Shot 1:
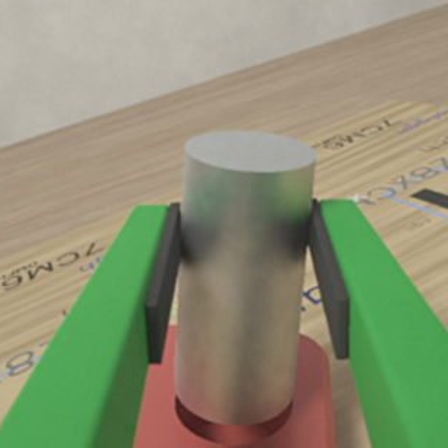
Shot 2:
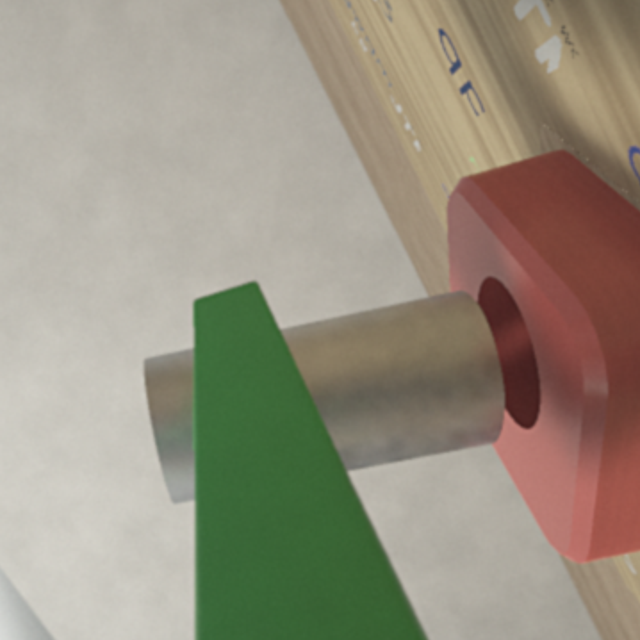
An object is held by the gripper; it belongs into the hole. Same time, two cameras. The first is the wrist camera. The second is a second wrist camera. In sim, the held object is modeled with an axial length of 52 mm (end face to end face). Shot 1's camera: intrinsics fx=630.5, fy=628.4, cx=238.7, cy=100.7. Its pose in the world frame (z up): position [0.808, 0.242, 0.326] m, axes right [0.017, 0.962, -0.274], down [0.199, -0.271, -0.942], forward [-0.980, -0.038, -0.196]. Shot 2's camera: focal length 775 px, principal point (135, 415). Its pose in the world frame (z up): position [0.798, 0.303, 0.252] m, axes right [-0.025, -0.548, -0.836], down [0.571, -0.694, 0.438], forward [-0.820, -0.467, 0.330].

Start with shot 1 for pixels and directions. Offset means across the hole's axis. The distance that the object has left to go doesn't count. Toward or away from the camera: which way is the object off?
Toward the camera

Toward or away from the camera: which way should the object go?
Away from the camera

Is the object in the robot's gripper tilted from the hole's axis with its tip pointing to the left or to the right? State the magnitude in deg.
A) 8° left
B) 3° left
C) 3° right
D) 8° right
B

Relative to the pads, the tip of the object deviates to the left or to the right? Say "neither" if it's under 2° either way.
left
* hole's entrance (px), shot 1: (233, 400)
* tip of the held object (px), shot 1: (234, 381)
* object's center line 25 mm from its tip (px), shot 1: (241, 274)
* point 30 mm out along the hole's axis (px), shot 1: (234, 274)
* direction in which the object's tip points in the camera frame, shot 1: [-0.06, 0.97, 0.23]
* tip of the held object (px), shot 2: (473, 367)
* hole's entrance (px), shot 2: (506, 353)
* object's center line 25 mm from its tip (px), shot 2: (318, 399)
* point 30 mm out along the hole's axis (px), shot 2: (322, 399)
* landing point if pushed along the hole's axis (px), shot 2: (510, 358)
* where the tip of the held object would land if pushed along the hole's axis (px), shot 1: (233, 405)
